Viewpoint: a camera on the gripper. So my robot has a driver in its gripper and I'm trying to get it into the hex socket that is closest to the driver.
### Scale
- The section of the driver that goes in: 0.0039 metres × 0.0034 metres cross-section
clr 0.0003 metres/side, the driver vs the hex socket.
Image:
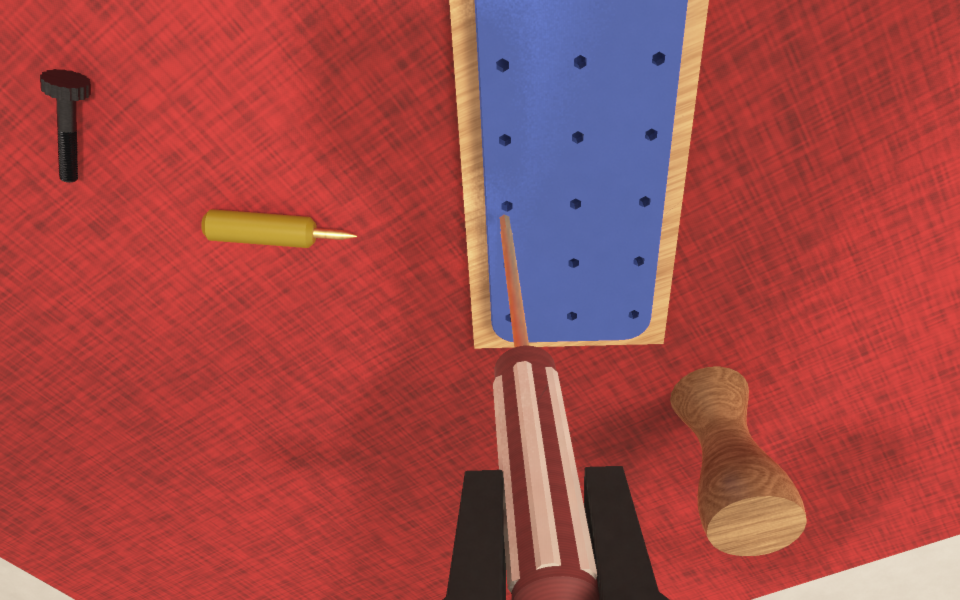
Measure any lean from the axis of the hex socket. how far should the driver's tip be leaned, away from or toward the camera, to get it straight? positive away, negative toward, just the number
-2°
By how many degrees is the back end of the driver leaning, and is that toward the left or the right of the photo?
3°, toward the right.
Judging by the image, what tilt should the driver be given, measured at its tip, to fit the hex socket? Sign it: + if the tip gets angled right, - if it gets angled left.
3°
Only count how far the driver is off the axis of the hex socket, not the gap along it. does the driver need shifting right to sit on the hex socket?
yes
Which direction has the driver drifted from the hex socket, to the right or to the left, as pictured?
It has drifted to the left.
